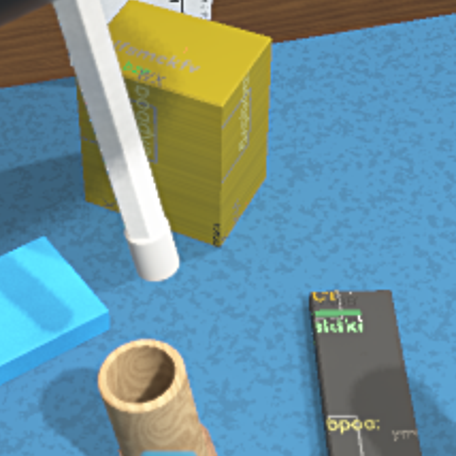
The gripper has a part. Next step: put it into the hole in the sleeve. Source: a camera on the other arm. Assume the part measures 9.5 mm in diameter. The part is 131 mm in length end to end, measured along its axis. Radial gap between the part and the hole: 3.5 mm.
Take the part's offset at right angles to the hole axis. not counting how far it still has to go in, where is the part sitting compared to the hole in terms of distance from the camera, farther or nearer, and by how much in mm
farther, 3 mm

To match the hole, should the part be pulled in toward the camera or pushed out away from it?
Pulled in

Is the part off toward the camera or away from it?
away

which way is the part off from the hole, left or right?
right

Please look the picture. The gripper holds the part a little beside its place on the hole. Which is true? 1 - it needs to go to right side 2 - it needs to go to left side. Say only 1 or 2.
2

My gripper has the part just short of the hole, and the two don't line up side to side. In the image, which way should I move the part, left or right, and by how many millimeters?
Left, 11 mm

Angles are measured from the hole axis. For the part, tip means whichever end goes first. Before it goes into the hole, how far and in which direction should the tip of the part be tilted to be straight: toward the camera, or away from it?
7° away from the camera

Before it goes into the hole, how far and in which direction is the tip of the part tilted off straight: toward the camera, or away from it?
7° toward the camera

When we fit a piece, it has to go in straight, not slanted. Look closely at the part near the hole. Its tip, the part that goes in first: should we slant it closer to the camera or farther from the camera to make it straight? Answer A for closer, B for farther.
B
